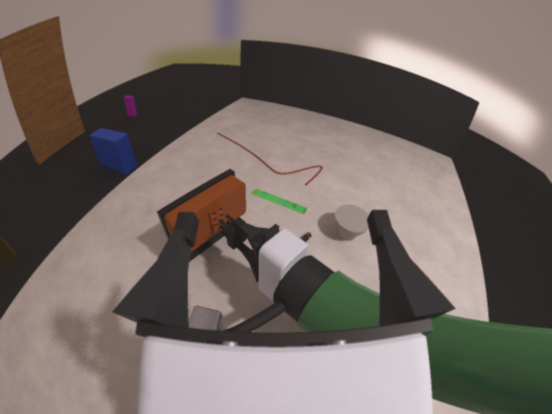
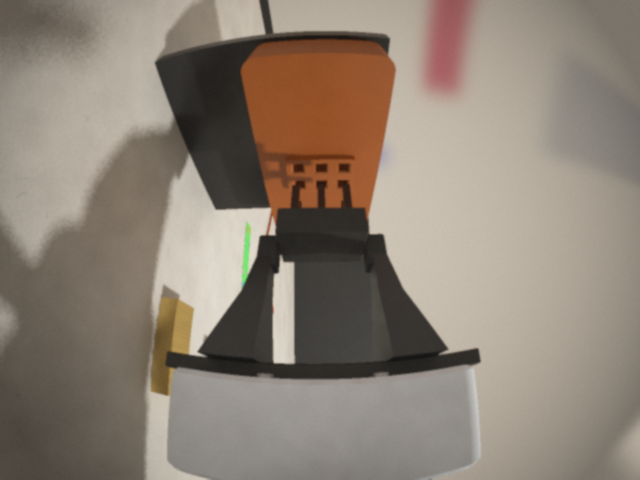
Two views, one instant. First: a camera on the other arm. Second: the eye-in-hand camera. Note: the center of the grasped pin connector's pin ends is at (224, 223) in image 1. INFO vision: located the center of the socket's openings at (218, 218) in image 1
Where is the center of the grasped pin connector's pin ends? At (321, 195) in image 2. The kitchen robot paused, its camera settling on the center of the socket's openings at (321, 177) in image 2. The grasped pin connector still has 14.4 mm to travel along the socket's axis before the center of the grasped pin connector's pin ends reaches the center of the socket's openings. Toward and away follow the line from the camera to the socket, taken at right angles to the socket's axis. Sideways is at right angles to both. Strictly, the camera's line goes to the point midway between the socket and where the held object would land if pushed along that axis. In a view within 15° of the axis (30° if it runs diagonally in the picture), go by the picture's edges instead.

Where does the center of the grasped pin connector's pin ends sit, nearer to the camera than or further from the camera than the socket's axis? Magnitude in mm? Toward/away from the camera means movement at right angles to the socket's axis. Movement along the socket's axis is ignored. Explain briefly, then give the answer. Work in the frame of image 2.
Image 2: leading end at (321, 195), socket at (321, 177)
Image 1: leading end at (224, 223), socket at (218, 218)
Let g be the gap along the axis, d the offset away from image 2's camera, and s the offset to the right in image 2
s ≈ 0.0 mm
In image 2 it looks 9.2 mm out along the axis: 0.68 g + 0.73 d = 9.2
In image 1 it looks 0.8 mm across the axis (down is positive): -0.89 d - 0.46 s = 0.8
Solving: g = 14.5 mm, d = -0.9 mm
Final answer: 0.9 mm nearer
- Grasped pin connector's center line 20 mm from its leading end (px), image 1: (233, 231)
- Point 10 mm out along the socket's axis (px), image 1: (222, 221)
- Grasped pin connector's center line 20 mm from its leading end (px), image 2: (321, 227)
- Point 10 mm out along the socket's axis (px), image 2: (321, 190)
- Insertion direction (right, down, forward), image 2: [-0.01, -0.84, 0.54]
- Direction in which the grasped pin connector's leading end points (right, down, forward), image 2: [-0.01, -0.84, 0.54]
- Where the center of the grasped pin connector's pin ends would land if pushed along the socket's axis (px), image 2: (321, 175)
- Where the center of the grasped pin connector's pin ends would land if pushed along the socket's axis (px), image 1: (217, 218)
